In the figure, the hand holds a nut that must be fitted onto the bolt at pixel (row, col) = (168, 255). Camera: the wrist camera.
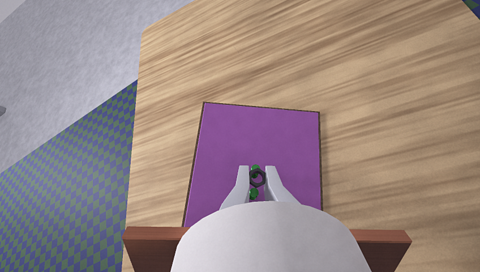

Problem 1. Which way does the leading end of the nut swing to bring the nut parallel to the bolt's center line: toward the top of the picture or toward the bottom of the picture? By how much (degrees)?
Unclear from this view: somewhere between 28.0° up and 3.0° down. I'd look again from closer, or from another side.
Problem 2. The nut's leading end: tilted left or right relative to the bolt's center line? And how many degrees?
Unclear from this view: somewhere between 27.0° left and 3.0° right. A closer look or another angle would help.
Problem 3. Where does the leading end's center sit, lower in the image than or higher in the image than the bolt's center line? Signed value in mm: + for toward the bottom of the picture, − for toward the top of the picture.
8.5
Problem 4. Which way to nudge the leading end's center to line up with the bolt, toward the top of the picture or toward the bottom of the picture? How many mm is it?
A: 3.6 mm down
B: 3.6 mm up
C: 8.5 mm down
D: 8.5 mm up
D
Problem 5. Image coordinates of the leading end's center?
(256, 179)
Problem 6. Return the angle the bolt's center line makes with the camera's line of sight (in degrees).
13.8°
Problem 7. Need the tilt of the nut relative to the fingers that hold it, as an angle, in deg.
53.3°
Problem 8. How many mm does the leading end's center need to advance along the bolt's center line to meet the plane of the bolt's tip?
Unclear when looking along the axis: roughly 5 to 21 mm. A side view would help.
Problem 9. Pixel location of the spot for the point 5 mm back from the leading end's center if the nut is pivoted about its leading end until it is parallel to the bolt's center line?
(257, 177)
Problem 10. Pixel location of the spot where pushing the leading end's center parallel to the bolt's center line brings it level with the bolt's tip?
(255, 181)
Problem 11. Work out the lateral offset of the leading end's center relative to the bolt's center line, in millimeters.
8.5 mm
